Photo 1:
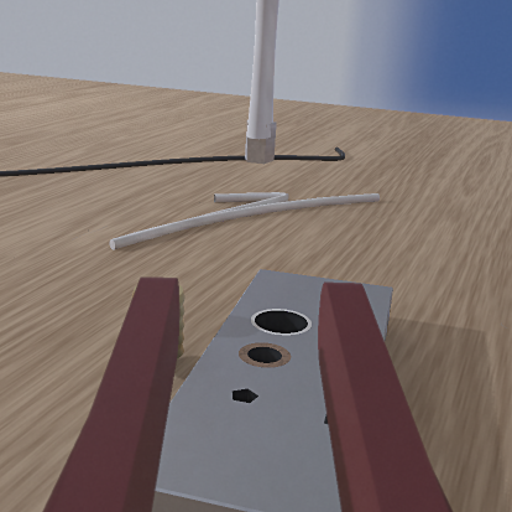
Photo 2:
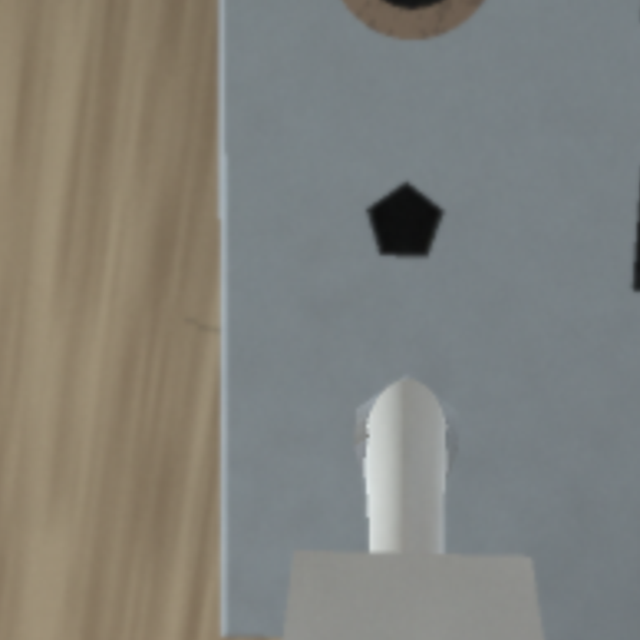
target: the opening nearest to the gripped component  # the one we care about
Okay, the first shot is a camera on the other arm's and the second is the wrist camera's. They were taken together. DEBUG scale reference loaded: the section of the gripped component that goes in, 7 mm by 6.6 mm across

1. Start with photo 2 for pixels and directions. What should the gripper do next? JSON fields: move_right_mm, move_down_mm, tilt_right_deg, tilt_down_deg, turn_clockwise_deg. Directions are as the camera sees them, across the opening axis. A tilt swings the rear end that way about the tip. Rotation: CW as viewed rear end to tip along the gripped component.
{"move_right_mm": 0.0, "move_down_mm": 0.0, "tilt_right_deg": 0, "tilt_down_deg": 0, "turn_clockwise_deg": 0}
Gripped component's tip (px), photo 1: (258, 160)
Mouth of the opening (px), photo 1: (244, 395)
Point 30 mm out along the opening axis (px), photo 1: (250, 292)
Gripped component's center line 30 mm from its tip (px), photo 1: (266, 23)
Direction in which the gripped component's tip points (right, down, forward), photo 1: [-0.03, 0.92, 0.39]
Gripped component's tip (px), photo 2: (405, 423)
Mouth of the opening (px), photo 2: (404, 222)
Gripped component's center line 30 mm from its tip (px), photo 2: (406, 581)
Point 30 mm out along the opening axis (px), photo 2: (405, 302)
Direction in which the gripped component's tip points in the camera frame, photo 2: [0.05, -0.45, 0.89]
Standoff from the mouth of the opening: 63.3 mm
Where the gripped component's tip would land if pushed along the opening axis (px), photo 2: (404, 222)
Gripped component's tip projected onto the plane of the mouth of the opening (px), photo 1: (244, 395)
